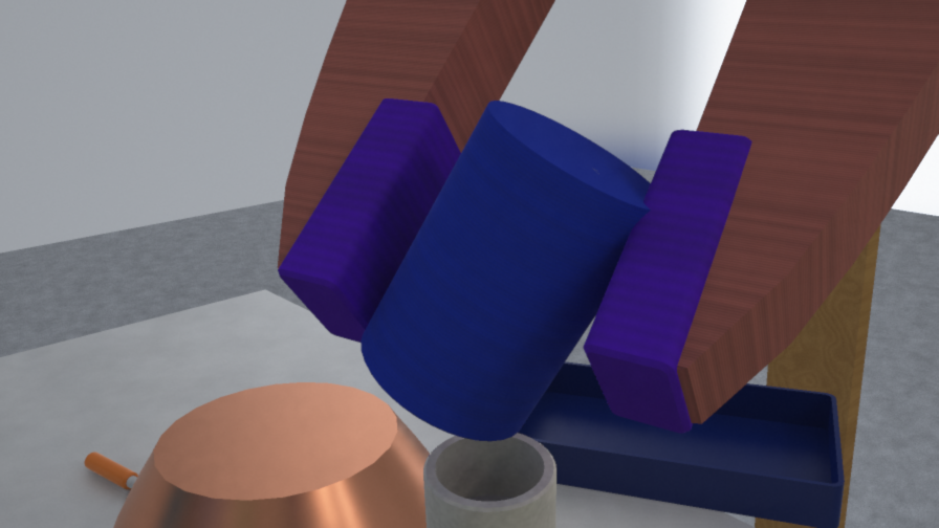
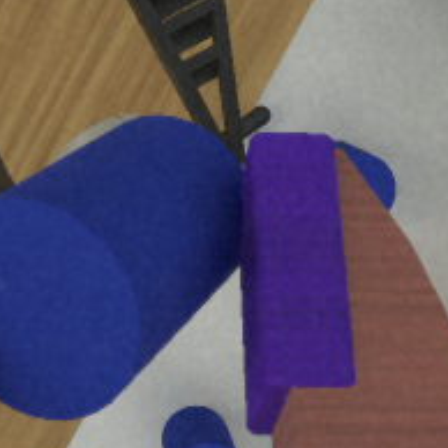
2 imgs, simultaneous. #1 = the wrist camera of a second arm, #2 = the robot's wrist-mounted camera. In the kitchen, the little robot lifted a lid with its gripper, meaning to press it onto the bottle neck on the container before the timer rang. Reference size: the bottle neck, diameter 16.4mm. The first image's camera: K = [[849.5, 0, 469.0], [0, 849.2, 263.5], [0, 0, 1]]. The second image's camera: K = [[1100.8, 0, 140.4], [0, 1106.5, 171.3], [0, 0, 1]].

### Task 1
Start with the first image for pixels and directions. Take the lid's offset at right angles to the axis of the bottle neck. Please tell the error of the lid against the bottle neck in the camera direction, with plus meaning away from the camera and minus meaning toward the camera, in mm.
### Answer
-2.5 mm
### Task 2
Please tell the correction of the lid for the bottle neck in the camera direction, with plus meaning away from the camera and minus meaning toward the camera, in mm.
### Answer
+2.5 mm
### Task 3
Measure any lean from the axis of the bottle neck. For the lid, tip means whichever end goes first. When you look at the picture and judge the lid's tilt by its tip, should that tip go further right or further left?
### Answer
The tip should go further right.
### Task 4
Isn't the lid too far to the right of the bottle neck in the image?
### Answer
No
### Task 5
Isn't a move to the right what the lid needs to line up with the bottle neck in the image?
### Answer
Yes
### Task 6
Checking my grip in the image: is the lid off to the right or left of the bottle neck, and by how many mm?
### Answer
Left, 5.1 mm
